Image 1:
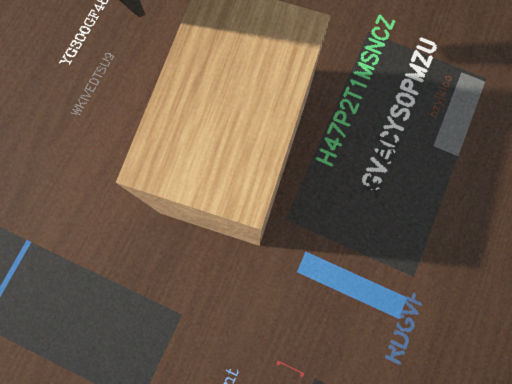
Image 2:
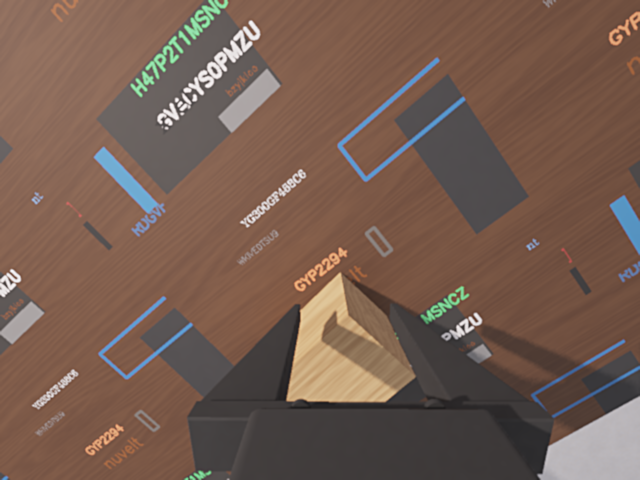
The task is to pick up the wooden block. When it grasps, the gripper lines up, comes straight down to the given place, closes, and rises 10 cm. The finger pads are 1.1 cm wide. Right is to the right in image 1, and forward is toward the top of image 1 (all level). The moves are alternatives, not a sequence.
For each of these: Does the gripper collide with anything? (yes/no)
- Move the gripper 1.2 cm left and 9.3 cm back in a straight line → yes
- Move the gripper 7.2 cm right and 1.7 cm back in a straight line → yes
